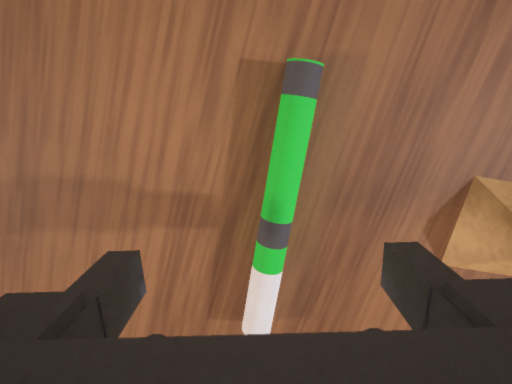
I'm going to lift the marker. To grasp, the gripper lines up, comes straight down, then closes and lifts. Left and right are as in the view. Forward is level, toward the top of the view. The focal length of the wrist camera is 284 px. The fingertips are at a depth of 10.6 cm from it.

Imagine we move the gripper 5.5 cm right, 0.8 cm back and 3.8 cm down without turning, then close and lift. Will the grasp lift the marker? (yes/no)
no

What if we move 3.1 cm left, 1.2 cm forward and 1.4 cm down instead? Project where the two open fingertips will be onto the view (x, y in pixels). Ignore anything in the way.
(78, 227) and (295, 220)

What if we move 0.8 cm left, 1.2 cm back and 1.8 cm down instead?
(142, 273) and (342, 267)
